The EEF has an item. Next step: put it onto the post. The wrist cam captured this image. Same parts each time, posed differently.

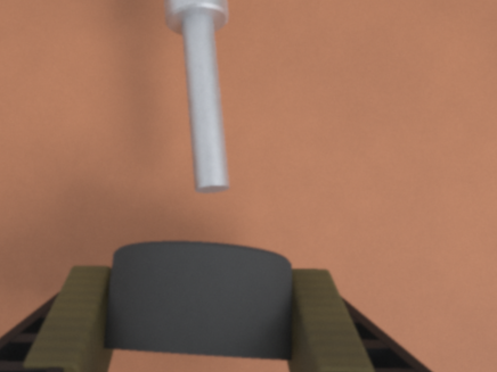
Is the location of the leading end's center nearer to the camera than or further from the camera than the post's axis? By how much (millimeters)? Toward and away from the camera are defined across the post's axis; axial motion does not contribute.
nearer, 2.8 mm

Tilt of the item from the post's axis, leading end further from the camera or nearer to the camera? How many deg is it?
further, 4 degrees

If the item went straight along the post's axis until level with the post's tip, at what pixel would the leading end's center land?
(196, 187)

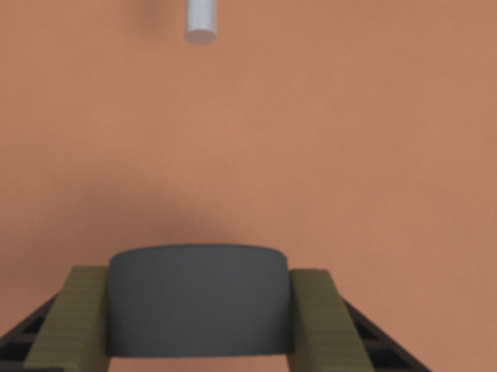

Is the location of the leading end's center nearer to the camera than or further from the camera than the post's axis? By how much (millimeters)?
nearer, 2.5 mm

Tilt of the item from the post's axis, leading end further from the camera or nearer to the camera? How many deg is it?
0 degrees

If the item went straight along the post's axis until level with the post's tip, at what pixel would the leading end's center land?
(200, 31)

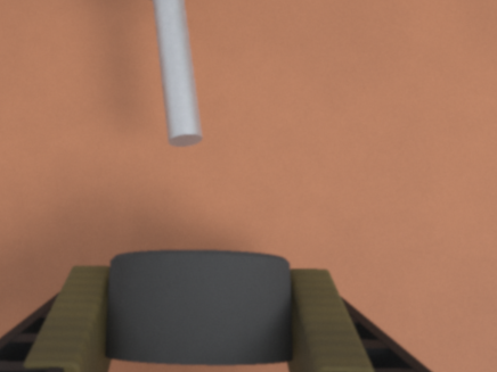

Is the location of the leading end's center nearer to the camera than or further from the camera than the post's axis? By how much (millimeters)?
nearer, 0.1 mm

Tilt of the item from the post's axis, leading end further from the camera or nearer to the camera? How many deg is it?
nearer, 3 degrees

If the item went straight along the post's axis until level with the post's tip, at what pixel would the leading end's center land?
(185, 140)

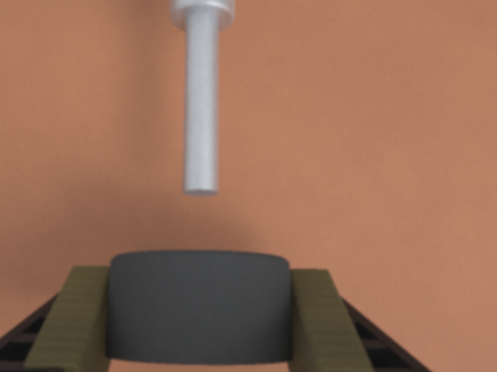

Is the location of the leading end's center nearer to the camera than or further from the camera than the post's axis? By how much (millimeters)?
0.0 mm

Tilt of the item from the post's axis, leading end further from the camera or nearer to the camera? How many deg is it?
0 degrees

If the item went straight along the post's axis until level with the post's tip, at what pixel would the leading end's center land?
(200, 192)

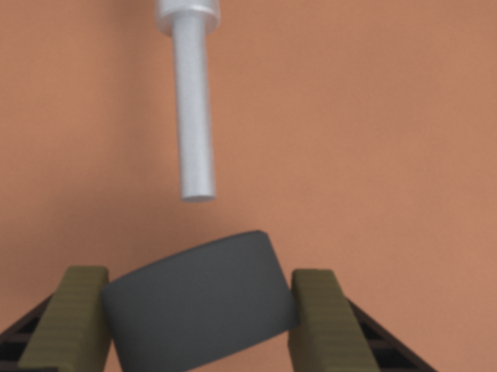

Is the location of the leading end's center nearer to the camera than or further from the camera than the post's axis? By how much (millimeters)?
further, 0.7 mm

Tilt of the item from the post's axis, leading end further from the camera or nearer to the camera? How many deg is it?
further, 1 degree

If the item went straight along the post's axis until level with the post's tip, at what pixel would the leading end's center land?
(180, 200)

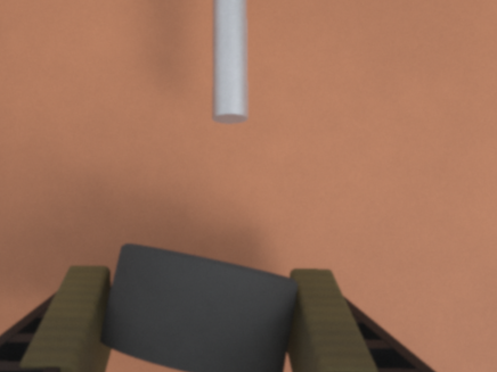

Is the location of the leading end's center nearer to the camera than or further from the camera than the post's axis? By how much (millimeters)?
further, 1.3 mm

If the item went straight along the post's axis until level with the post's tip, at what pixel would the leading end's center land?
(210, 120)

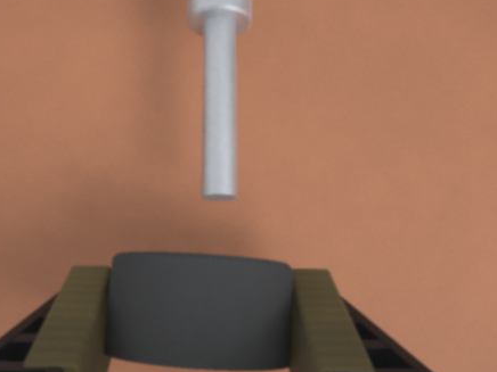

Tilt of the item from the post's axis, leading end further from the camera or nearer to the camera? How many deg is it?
nearer, 2 degrees

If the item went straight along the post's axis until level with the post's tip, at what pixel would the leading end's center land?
(202, 197)

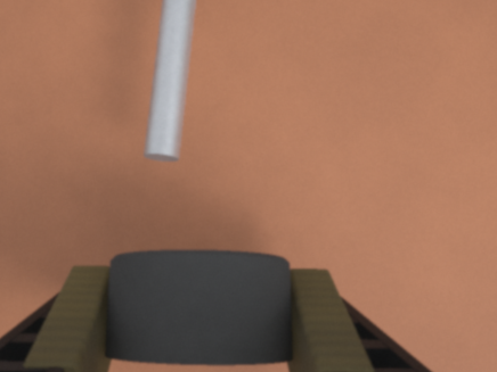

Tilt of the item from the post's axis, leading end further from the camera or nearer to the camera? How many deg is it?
further, 4 degrees

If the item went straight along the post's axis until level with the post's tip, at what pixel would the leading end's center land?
(208, 162)
